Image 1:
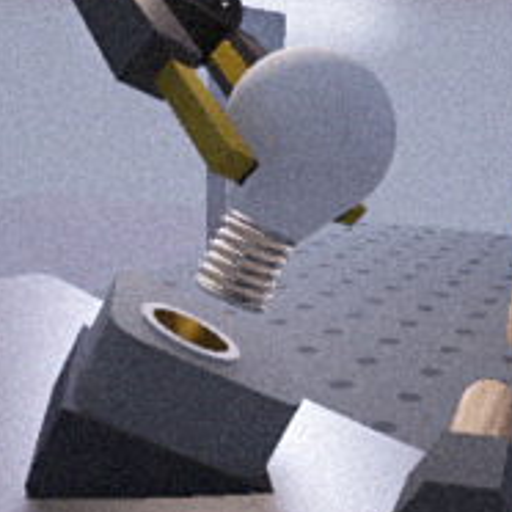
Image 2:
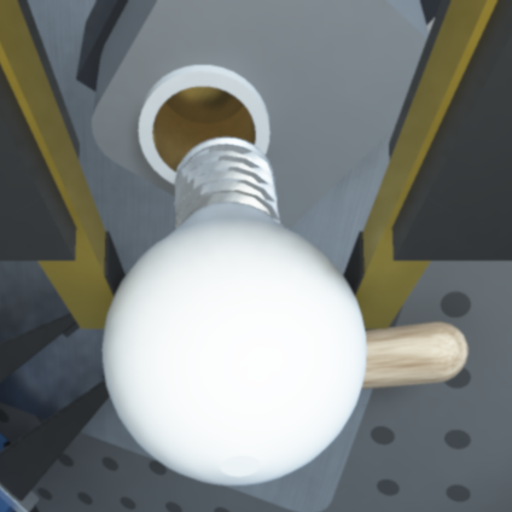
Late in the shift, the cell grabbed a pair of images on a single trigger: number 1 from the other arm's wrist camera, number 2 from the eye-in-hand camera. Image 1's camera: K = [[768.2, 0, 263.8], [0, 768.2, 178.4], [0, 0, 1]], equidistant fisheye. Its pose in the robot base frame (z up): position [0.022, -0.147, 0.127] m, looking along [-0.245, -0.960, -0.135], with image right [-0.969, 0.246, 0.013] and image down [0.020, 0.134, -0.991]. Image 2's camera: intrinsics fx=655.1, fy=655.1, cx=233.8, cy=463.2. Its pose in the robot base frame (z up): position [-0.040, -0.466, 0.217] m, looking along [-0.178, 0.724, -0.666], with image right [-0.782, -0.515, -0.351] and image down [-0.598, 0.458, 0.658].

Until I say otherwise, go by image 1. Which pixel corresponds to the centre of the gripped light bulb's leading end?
(227, 296)
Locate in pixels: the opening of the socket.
(191, 330)
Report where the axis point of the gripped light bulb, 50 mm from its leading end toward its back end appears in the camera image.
(298, 155)
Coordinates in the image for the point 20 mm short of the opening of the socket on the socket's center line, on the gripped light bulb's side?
(219, 275)
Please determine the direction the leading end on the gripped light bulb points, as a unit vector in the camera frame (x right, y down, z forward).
[-0.45, 0.89, 0.01]
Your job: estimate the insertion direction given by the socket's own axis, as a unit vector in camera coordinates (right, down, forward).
[-0.46, 0.89, 0.06]
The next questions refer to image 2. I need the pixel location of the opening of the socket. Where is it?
(204, 136)
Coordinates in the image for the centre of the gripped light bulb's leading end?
(225, 181)
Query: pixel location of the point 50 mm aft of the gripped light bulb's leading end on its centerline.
(232, 326)
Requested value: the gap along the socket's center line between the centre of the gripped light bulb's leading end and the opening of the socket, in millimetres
14.6 mm
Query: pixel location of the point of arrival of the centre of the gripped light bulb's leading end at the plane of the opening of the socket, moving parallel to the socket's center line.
(224, 144)
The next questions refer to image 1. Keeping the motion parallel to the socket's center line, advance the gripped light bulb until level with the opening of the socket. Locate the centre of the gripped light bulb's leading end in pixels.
(206, 335)
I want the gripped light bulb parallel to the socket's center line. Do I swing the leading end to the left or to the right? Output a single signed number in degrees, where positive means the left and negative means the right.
1
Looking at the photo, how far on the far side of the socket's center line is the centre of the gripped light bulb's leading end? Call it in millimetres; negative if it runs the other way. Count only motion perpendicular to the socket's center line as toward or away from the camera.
2.5
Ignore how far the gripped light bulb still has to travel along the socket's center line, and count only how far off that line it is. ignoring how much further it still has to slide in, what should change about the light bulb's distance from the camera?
make it closer
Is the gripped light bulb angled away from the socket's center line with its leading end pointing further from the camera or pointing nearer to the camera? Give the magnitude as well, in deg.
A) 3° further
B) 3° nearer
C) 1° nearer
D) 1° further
B
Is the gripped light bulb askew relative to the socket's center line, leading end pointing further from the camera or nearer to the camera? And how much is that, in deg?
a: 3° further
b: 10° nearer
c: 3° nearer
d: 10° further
c
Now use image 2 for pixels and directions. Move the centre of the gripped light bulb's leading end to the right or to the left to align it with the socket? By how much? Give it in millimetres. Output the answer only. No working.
left, 5.4 mm
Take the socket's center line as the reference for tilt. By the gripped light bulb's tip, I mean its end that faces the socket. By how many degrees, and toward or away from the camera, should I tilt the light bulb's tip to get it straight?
3 degrees, toward the camera.
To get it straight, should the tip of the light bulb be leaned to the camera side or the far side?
Lean it 3° to the camera side.
